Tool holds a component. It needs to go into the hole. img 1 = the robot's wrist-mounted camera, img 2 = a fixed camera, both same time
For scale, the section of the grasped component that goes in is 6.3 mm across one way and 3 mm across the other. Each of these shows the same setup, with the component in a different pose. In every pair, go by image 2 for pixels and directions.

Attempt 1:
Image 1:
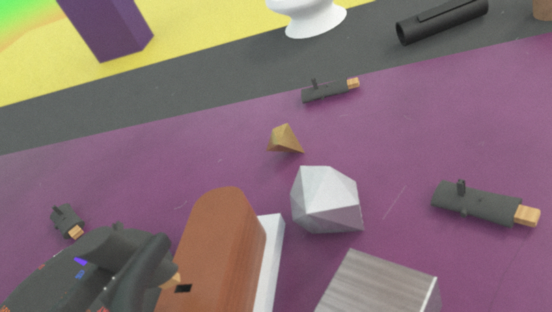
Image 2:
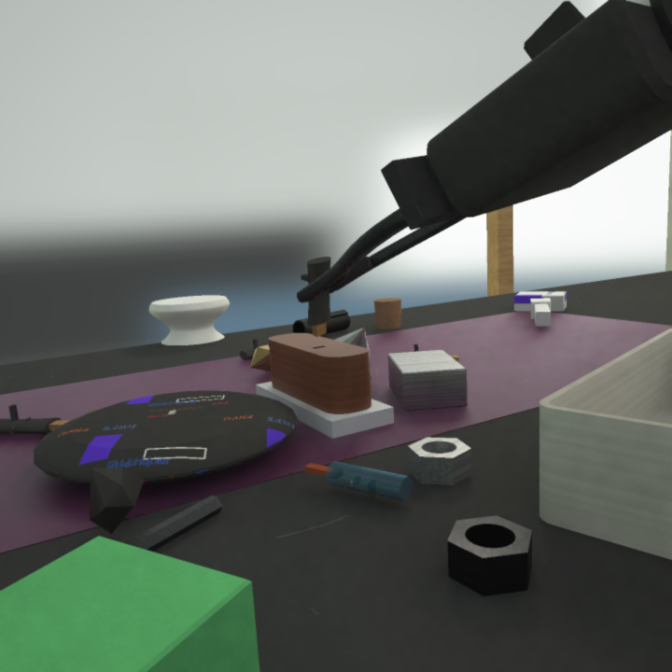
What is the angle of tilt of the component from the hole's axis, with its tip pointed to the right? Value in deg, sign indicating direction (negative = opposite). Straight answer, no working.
-3.2
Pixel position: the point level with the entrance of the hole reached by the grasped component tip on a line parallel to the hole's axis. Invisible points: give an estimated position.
(320, 347)

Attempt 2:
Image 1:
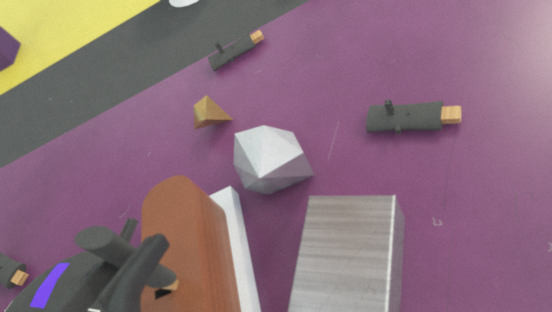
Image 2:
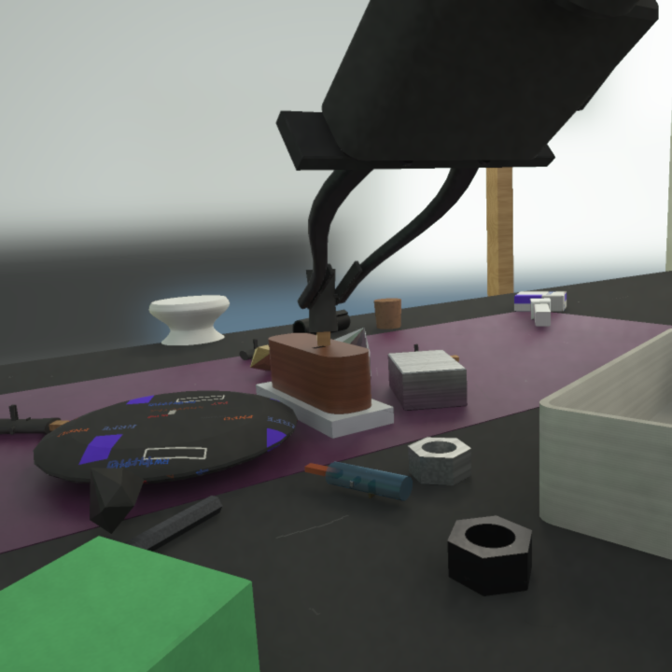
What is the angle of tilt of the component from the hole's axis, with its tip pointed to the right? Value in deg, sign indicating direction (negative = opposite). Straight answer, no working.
-1.2
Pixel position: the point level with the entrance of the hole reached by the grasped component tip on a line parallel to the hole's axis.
(324, 345)
